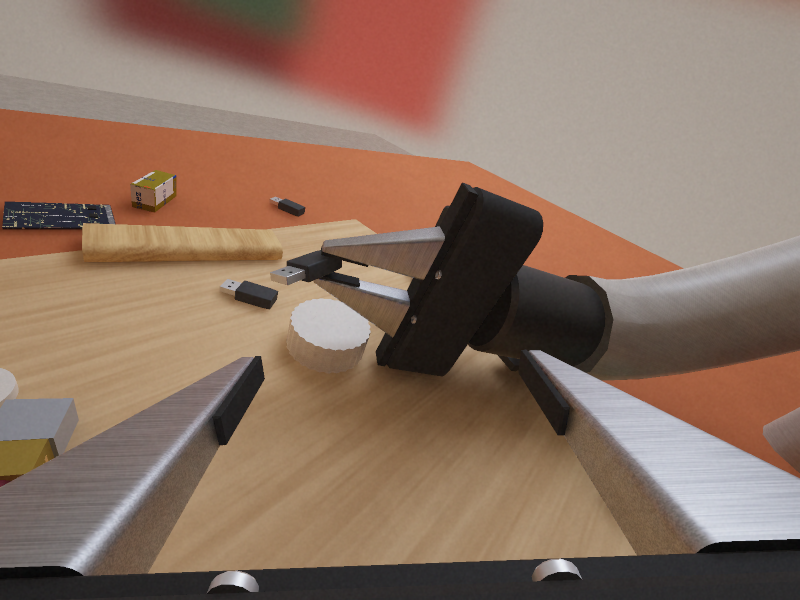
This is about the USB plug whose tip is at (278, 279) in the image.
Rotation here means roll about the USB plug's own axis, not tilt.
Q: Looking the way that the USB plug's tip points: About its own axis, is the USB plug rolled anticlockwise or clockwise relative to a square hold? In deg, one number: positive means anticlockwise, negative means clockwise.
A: -24
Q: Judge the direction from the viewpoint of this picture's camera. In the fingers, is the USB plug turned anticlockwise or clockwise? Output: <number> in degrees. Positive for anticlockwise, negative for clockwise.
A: 24
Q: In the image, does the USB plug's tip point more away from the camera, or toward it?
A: toward
